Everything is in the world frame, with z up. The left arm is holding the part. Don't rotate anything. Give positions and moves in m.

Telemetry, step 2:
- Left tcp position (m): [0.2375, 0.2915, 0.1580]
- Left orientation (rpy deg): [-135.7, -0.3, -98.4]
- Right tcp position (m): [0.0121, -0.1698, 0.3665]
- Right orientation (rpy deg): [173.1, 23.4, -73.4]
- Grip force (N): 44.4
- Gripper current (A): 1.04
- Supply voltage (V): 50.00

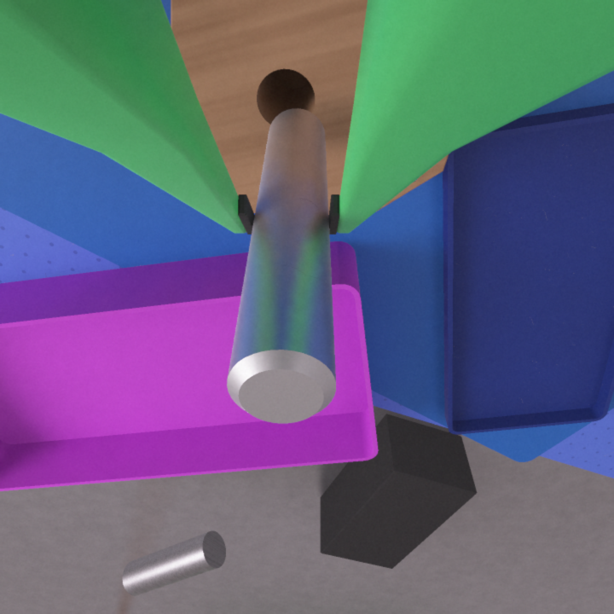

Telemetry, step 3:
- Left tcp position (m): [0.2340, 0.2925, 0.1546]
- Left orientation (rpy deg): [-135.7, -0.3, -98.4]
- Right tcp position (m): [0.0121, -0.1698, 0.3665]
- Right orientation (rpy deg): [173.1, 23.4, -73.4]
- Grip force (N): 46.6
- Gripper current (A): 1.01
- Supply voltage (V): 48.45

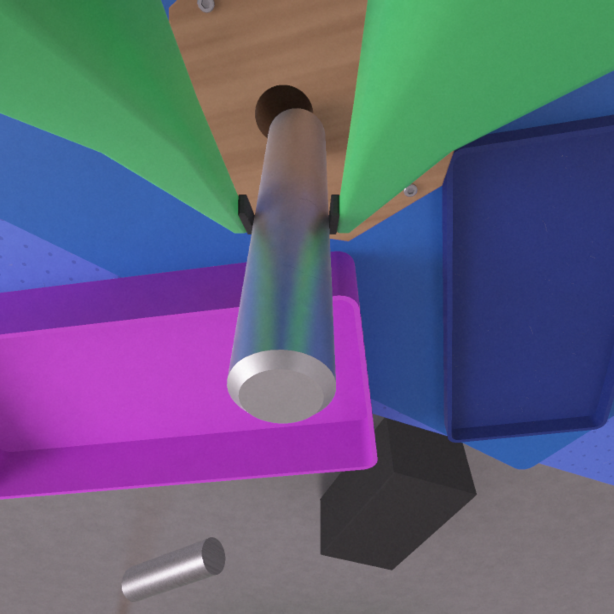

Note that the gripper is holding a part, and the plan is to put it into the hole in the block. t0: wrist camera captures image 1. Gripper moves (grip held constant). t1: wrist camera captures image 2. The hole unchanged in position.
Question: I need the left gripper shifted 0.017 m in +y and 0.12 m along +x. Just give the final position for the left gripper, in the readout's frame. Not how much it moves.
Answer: [0.3540, 0.3095, 0.1546]

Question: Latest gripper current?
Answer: 1.01 A
